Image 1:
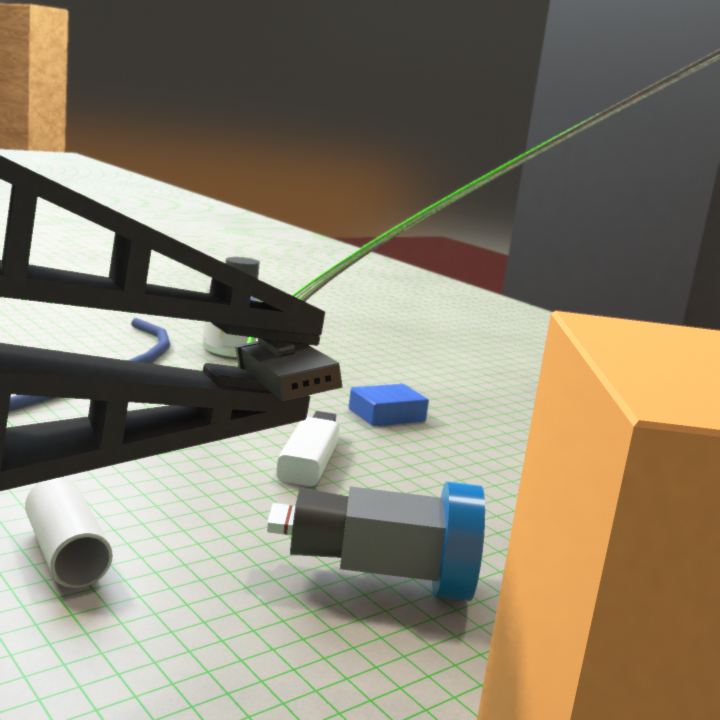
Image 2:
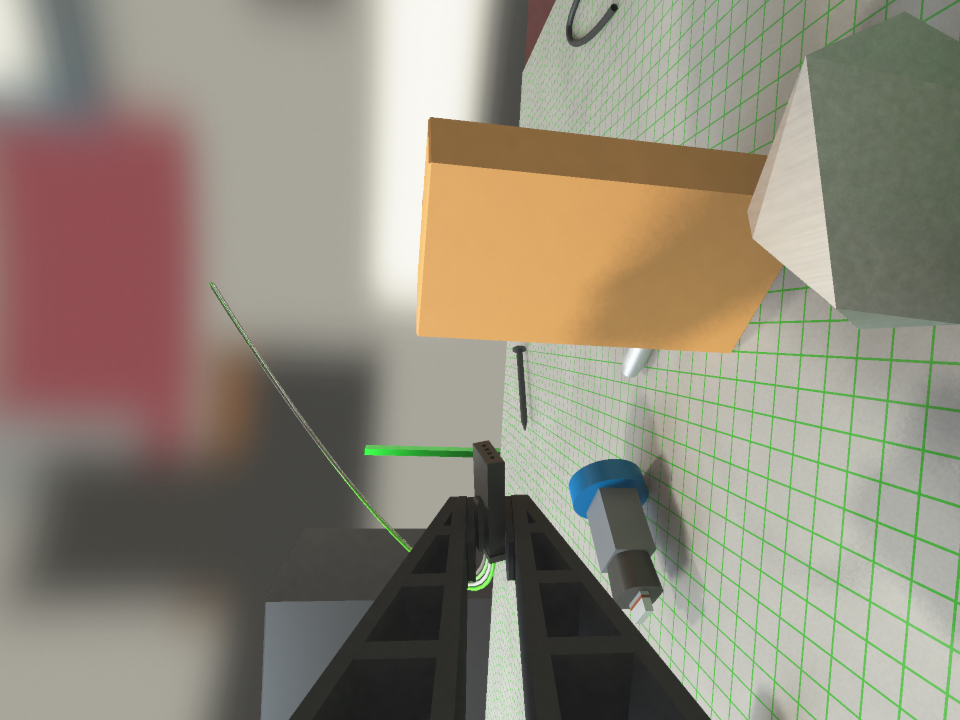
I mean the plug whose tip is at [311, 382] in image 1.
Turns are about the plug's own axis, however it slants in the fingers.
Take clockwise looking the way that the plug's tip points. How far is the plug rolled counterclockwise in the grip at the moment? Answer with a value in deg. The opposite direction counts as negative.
-19
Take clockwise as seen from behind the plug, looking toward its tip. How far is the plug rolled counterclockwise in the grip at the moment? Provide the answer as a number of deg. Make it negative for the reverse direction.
-19
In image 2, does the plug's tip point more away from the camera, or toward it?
toward
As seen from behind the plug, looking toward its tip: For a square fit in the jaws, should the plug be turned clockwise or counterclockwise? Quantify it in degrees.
counterclockwise, 19°
